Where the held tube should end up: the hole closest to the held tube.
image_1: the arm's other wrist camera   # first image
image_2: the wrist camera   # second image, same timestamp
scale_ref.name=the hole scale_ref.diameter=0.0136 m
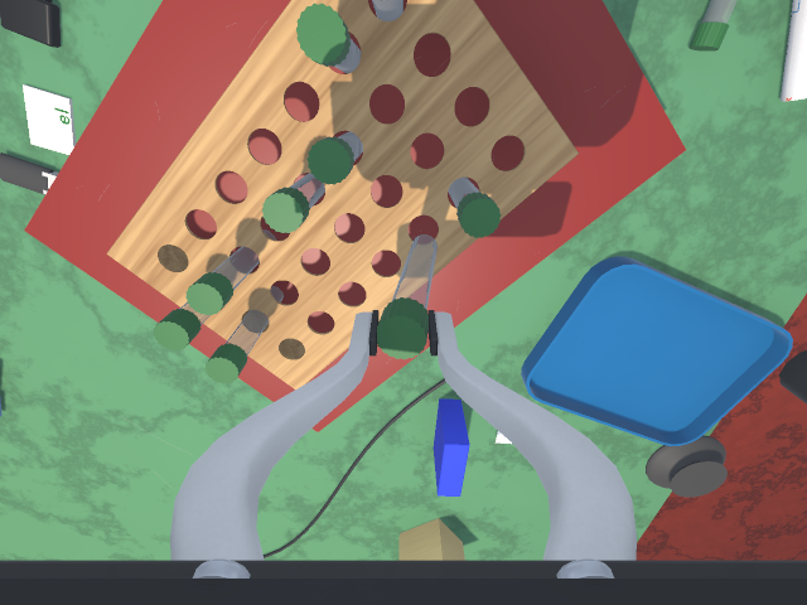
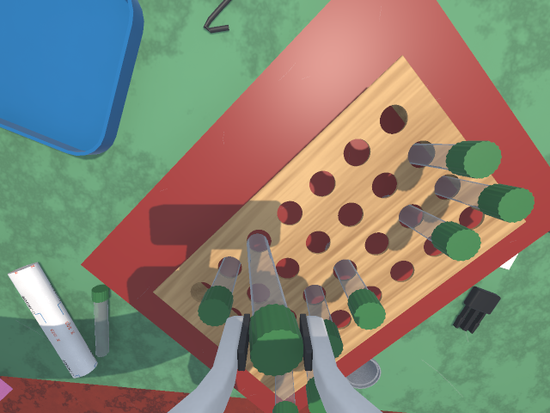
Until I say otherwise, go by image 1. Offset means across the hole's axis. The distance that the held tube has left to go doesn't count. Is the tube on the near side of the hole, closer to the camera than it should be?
No
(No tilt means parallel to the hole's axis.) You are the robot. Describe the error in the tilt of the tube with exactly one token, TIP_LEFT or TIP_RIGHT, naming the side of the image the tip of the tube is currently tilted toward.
TIP_RIGHT
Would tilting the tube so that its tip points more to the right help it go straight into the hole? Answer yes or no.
no
